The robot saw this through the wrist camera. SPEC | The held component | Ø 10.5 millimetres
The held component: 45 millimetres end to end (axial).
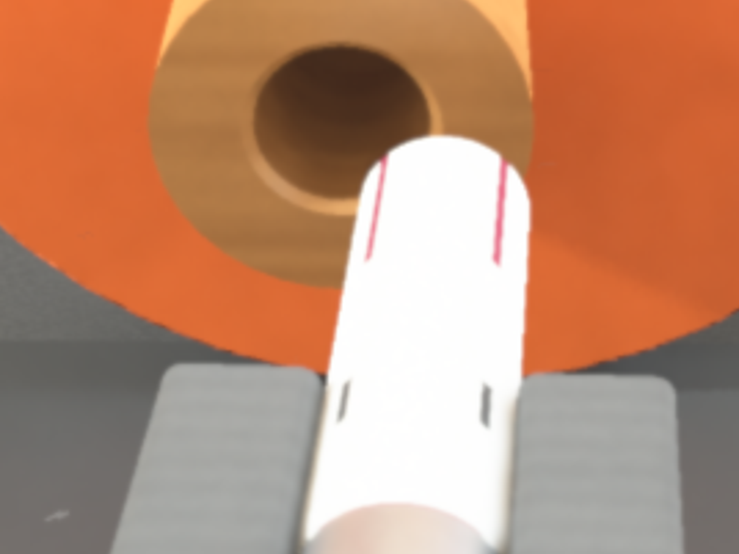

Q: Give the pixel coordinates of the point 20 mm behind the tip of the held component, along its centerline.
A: (422, 399)
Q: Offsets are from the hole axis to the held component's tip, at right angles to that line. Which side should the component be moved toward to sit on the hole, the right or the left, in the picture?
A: left
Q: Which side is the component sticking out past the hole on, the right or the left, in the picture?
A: right
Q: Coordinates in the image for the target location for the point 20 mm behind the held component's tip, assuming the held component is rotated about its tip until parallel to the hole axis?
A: (444, 398)
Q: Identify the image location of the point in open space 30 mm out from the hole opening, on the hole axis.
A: (317, 405)
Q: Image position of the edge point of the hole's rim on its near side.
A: (344, 51)
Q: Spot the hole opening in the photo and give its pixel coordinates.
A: (342, 130)
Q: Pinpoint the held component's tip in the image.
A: (445, 206)
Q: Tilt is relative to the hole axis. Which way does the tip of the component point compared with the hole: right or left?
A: Right
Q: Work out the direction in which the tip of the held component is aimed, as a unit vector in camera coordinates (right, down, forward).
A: [0.01, -0.50, 0.87]
